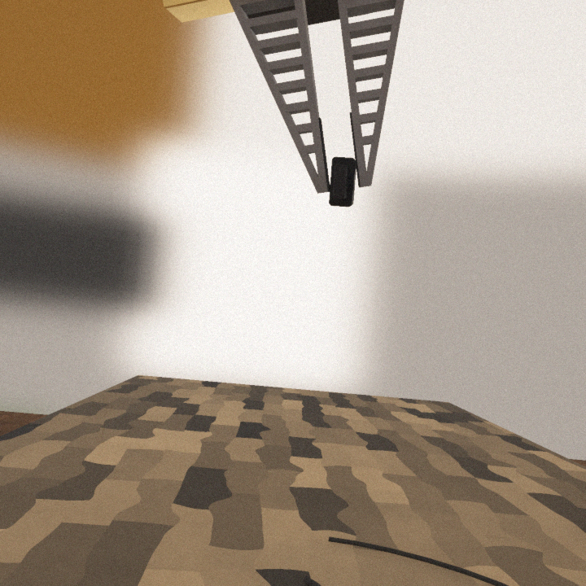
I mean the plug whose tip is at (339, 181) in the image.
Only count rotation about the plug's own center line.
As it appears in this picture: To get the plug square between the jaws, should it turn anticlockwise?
yes
